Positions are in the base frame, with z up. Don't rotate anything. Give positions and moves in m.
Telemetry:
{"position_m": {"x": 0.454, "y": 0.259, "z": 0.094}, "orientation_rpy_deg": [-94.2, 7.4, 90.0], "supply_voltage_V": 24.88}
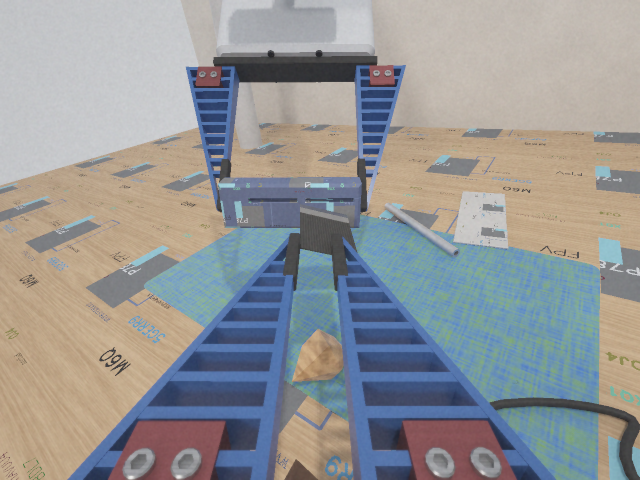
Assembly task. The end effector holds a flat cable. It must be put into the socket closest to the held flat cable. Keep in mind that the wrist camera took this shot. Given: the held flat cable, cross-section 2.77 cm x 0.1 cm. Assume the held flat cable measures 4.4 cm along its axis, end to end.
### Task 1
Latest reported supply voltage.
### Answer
24.88 V
